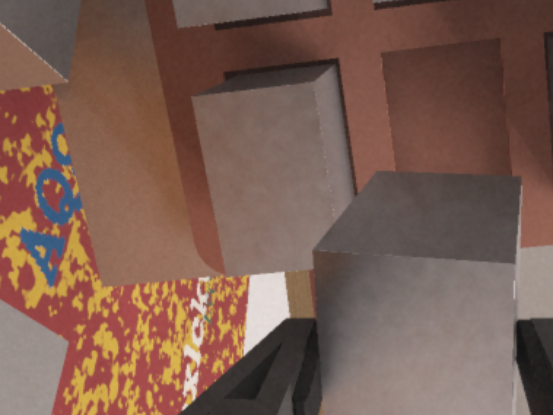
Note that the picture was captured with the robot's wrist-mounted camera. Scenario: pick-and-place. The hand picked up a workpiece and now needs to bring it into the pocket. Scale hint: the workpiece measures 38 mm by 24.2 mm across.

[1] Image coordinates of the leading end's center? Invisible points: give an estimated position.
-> (448, 277)

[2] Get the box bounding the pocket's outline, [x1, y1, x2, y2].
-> [379, 37, 515, 222]

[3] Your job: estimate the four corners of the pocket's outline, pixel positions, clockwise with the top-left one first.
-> (379, 52), (500, 37), (515, 210), (401, 222)

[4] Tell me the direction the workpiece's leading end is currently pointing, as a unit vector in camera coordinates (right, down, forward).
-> [0.23, -0.25, 0.94]

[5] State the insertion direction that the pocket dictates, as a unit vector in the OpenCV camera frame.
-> [0.05, -0.23, 0.97]

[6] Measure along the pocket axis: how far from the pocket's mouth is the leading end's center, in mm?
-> Unclear from nearly end-on: about 43 to 59 mm. A look from the side would help.

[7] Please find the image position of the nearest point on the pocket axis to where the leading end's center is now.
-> (462, 189)

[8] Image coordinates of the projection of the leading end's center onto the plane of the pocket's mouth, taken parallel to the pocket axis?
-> (439, 197)

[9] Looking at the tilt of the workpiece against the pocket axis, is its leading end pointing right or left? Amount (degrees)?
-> 10° right

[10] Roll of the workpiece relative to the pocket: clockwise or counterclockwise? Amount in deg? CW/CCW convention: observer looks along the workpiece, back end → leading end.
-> 6° clockwise

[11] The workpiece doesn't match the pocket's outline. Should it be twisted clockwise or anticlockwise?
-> anticlockwise

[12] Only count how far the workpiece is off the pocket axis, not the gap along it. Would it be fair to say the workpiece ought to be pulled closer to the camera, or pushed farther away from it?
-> pulled

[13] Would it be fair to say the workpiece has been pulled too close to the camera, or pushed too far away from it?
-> pushed

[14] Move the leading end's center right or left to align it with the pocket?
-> right
